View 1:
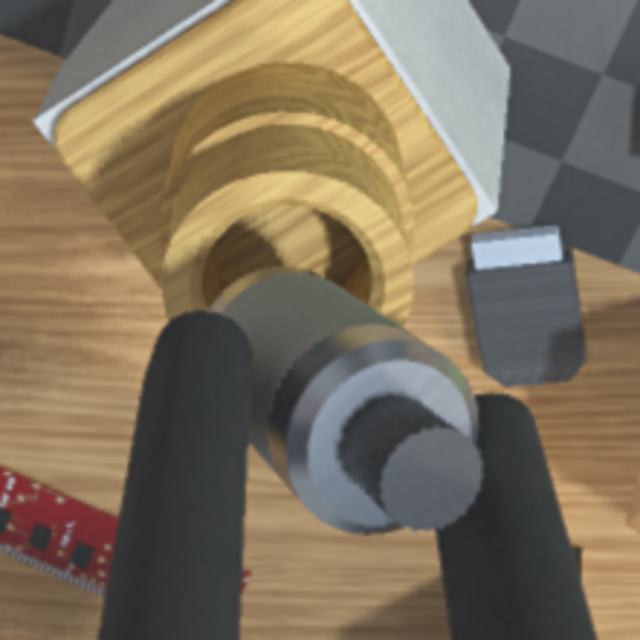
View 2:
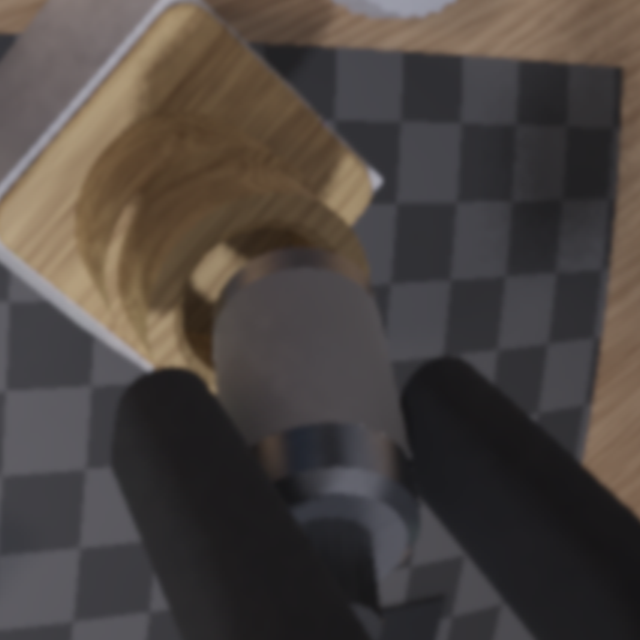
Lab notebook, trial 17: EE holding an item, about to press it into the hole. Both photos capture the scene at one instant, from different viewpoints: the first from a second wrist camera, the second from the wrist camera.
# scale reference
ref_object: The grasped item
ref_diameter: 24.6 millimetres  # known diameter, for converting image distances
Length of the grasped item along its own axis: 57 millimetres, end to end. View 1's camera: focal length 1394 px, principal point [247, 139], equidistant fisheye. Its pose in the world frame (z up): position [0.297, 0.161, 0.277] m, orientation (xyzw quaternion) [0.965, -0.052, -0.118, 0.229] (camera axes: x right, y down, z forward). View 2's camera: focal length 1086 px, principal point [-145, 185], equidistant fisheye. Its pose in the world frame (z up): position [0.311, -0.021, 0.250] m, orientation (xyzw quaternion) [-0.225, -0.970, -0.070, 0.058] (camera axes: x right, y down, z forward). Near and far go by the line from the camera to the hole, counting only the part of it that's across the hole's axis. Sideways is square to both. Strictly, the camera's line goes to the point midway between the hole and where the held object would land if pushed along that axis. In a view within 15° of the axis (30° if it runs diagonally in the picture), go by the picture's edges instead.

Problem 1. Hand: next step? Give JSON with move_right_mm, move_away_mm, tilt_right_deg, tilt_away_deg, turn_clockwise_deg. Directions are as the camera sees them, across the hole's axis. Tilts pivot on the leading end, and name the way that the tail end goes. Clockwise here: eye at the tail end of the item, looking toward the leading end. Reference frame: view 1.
{"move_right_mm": 1.9, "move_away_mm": -4.2, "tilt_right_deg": -18, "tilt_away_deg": 13, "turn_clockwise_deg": 0}
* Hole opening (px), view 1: [287, 288]
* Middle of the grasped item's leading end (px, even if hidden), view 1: [274, 344]
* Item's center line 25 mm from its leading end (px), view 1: [332, 394]
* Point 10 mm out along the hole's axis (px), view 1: [287, 319]
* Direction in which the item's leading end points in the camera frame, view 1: [-0.28, -0.12, 0.95]
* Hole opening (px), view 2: [262, 309]
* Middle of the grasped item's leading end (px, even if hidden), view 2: [293, 306]
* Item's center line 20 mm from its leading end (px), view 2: [305, 400]
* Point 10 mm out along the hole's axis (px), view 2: [285, 335]
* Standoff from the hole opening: 10 mm
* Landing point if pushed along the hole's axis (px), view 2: [269, 282]
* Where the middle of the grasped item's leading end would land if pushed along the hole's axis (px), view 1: [275, 313]
